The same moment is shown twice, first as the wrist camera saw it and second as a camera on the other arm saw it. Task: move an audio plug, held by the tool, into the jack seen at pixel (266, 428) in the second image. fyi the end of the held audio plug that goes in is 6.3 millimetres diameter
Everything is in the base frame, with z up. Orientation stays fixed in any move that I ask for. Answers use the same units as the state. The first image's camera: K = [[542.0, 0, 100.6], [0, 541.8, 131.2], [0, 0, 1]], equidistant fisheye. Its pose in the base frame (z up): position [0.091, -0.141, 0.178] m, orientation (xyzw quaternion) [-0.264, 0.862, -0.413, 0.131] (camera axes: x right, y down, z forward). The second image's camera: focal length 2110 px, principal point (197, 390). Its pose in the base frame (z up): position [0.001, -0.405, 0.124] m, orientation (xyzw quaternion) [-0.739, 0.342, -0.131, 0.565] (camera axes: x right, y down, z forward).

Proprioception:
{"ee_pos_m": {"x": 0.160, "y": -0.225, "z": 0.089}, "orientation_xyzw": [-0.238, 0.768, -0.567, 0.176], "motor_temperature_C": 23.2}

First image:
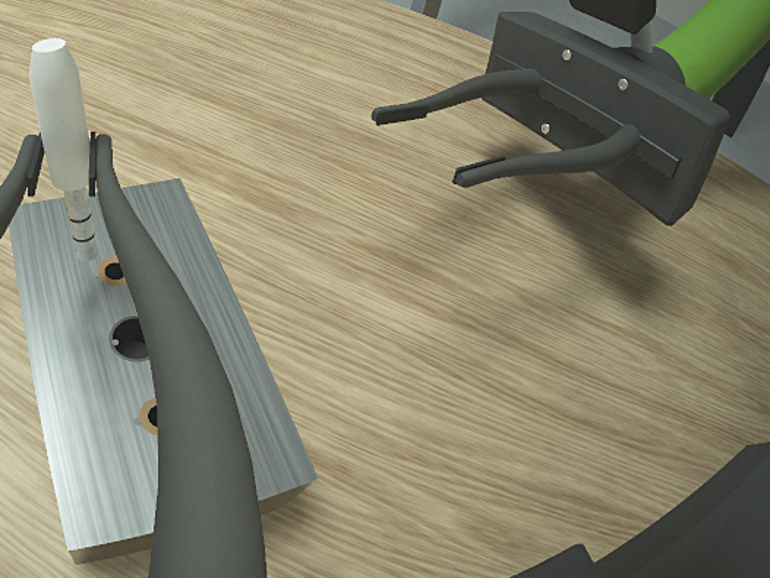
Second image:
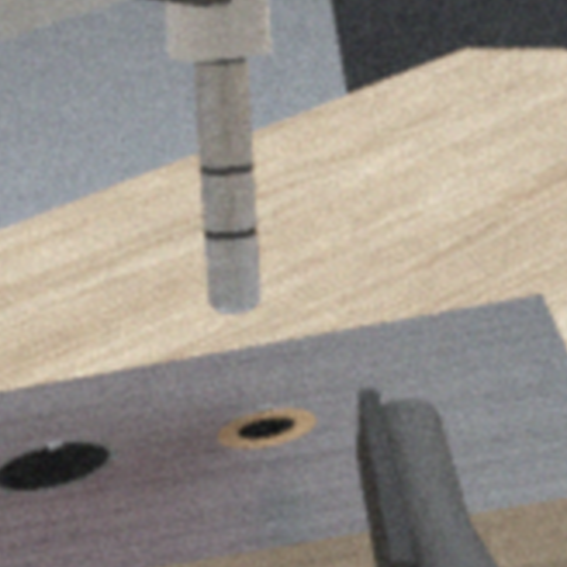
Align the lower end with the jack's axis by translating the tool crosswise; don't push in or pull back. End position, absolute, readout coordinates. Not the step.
{"x": 0.155, "y": -0.233, "z": 0.089}
